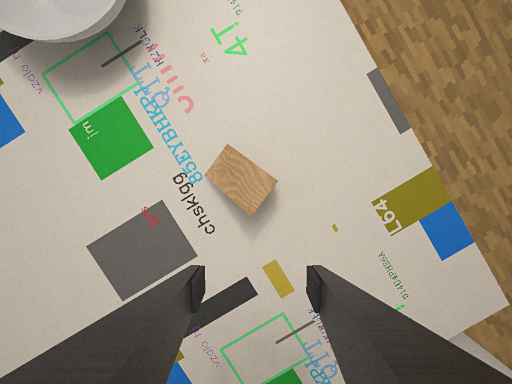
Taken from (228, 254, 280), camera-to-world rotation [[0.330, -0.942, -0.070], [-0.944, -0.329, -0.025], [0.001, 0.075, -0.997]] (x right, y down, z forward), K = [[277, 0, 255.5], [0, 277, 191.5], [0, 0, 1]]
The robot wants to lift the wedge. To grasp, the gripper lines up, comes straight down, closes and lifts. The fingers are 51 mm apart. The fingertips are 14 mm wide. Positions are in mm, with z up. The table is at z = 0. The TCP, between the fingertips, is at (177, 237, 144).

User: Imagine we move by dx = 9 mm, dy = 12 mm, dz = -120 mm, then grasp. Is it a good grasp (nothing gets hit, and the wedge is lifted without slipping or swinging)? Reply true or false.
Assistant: false

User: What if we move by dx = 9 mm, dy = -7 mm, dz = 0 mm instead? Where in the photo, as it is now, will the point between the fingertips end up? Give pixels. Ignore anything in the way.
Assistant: (275, 266)

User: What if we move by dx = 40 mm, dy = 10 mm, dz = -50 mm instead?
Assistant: (261, 191)

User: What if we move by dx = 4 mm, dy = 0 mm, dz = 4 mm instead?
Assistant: (258, 274)

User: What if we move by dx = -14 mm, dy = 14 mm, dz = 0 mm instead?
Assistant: (221, 294)

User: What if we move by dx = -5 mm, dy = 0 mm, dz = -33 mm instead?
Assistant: (253, 265)

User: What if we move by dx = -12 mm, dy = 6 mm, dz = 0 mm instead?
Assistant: (236, 296)

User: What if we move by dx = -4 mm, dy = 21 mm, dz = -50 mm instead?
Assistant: (224, 245)

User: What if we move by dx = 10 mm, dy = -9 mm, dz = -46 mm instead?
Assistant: (273, 242)
